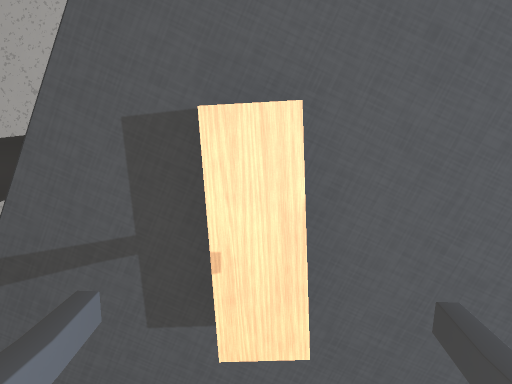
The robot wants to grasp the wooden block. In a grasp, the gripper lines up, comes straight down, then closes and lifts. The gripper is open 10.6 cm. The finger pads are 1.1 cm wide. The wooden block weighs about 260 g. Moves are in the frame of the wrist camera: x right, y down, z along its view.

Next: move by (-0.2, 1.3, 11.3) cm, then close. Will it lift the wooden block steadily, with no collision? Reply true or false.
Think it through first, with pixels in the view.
Open fingertips: (170, 274) and (344, 279)
Their height above the table: 3.3 cm
Way in: clear.
The fingers overlap it by 2.5 cm from their tips.
Width at the pads: 5.1 cm
Once gripped, the pads press on it head-on.
Weight: about 260 g
Center of mass: (259, 225), 3.2 cm horizontally from the middle of where it's gripped
The pads can hold that.
Answer: true

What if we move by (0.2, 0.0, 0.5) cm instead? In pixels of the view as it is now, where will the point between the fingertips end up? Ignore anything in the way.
(269, 307)

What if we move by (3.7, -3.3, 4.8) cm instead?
(345, 205)

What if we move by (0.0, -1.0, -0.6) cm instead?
(265, 285)
